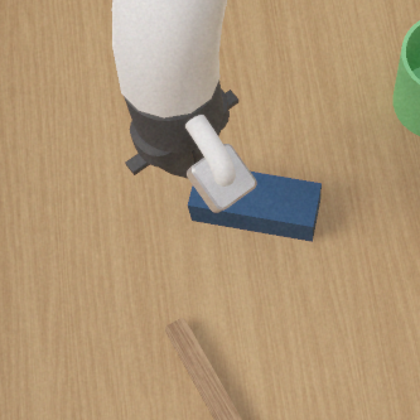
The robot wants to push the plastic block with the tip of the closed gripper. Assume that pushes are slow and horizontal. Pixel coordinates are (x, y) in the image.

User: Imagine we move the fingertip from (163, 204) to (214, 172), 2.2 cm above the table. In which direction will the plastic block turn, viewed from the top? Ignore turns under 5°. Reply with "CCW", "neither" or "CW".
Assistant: CW
